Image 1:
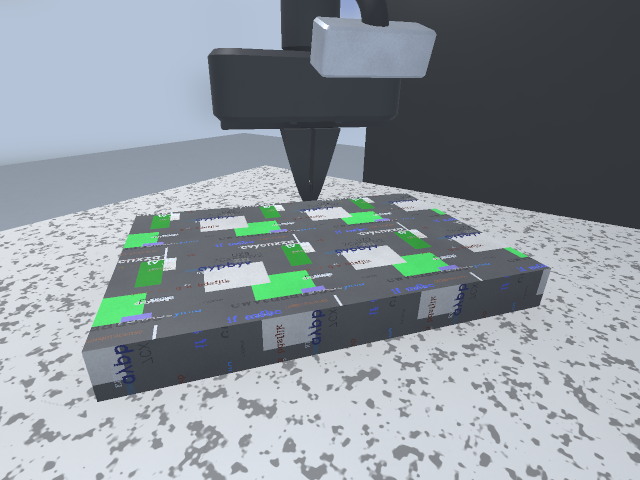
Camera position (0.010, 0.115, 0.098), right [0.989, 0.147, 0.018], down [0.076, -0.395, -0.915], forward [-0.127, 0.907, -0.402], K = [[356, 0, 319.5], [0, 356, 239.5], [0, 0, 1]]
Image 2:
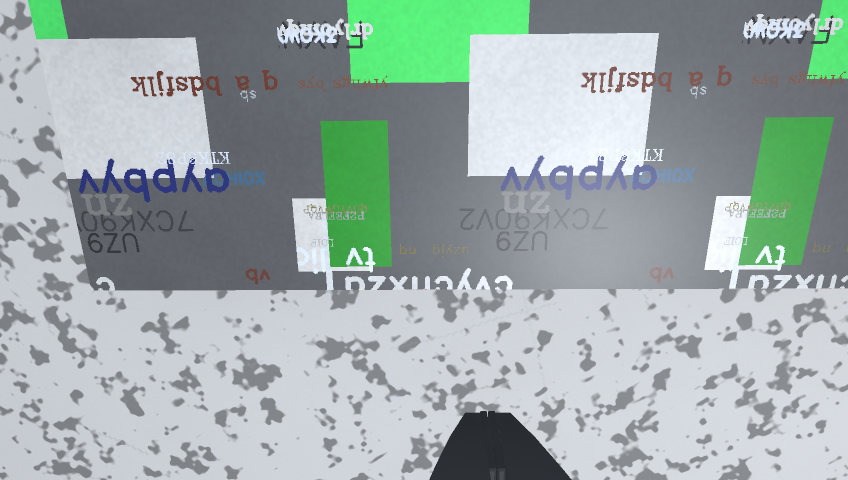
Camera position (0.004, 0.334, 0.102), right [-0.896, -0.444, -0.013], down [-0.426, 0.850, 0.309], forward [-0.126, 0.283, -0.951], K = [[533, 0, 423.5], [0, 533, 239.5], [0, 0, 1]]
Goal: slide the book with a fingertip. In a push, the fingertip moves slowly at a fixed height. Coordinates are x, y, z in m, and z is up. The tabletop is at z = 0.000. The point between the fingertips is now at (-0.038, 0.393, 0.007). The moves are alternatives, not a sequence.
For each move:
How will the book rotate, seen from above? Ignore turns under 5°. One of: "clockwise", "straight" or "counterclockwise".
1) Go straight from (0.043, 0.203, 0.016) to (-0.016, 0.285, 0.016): straight
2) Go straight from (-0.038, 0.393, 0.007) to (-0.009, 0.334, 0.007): clockwise
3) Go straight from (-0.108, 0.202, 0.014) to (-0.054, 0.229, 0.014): counterclockwise
